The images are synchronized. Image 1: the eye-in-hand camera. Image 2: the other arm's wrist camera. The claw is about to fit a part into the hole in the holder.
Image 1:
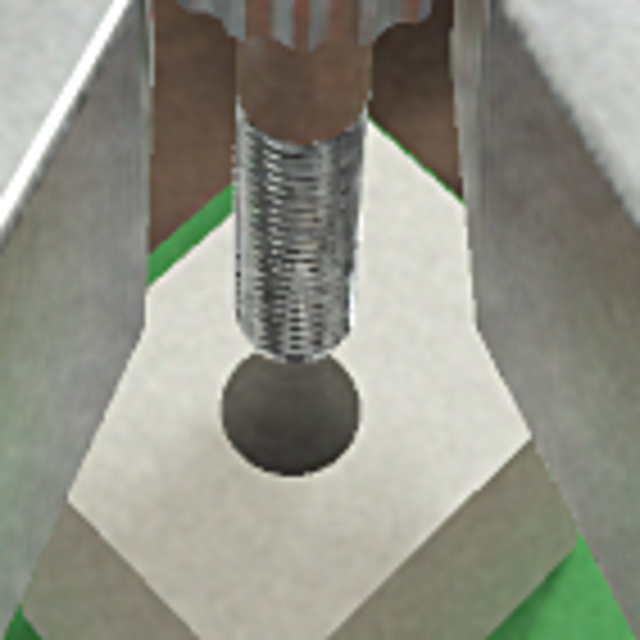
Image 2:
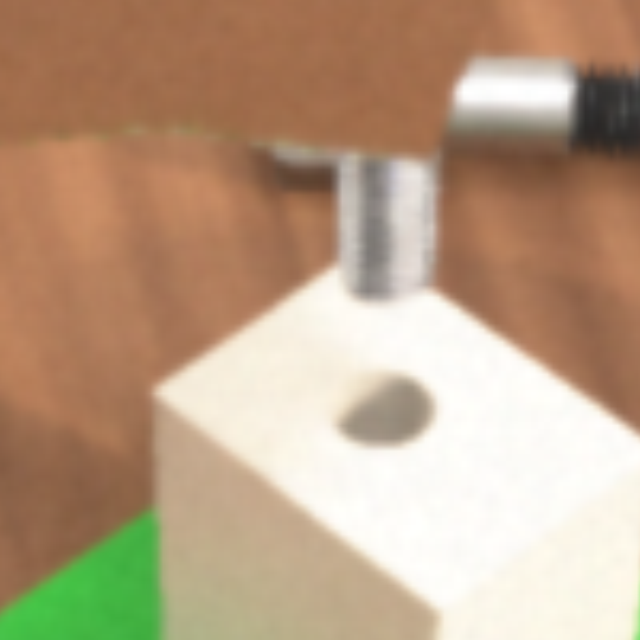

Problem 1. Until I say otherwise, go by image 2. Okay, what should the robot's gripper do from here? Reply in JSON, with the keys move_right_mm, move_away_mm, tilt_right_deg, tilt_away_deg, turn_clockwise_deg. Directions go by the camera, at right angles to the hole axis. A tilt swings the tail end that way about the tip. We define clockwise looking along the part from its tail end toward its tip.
{"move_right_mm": 0.0, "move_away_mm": 0.0, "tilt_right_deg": 0, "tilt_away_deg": 0, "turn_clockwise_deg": 0}
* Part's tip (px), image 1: [294, 310]
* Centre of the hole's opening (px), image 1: [290, 408]
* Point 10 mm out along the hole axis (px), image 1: [293, 321]
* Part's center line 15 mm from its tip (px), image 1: [299, 158]
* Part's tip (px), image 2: [385, 278]
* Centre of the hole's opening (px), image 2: [381, 408]
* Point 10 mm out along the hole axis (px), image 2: [385, 292]
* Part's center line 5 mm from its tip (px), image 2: [387, 216]
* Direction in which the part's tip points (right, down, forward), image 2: [0.01, 0.56, 0.83]
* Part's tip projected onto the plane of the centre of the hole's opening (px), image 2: [381, 408]
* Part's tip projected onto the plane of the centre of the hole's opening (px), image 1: [290, 408]
